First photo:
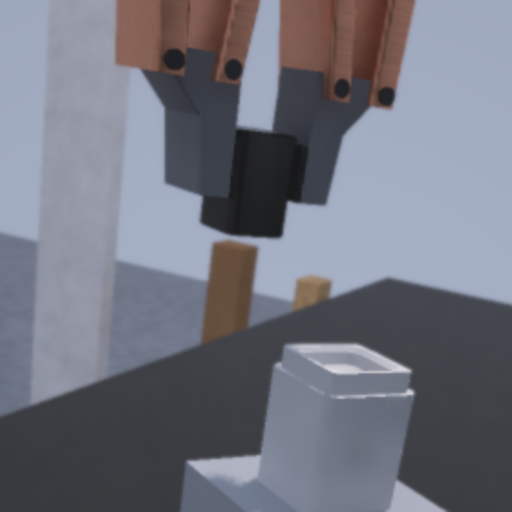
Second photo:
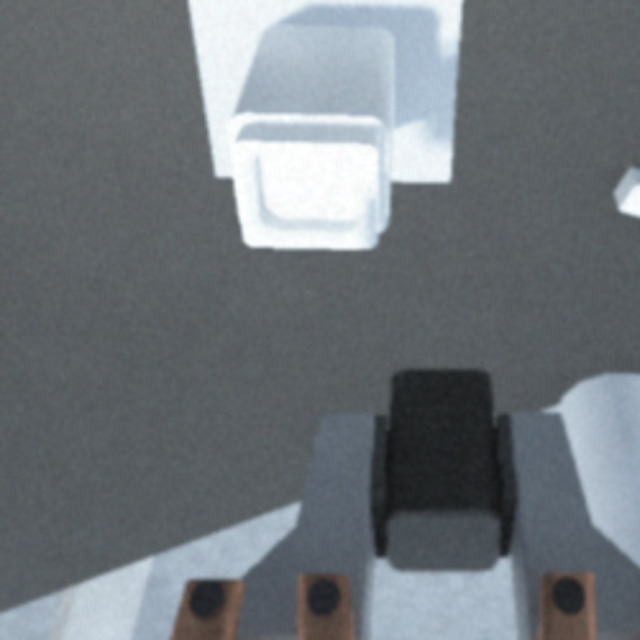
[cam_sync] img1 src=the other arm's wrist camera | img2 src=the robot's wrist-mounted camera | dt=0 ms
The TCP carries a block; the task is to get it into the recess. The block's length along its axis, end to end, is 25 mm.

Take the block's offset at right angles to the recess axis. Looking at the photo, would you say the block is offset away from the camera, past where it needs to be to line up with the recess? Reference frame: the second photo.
Yes
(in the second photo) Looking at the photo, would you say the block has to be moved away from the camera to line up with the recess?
No
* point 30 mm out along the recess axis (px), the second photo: (284, 323)
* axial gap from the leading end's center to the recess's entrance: 28.7 mm
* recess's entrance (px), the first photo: (347, 358)
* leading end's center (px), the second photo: (441, 398)
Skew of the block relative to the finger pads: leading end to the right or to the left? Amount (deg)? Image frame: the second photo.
right, 0.1 degrees
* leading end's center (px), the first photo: (240, 231)
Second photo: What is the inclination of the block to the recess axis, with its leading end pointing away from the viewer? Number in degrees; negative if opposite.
0.3
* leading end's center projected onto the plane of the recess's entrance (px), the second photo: (439, 277)
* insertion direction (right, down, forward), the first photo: [-0.15, 0.91, 0.38]
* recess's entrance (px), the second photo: (308, 198)
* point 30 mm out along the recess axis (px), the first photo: (366, 247)
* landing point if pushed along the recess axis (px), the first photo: (227, 336)
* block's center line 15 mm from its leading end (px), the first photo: (248, 172)
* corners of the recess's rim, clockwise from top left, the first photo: (295, 347), (355, 347), (399, 368), (337, 370)
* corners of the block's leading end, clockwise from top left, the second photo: (393, 369), (489, 369), (485, 425), (395, 425)
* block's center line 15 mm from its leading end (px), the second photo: (442, 479)
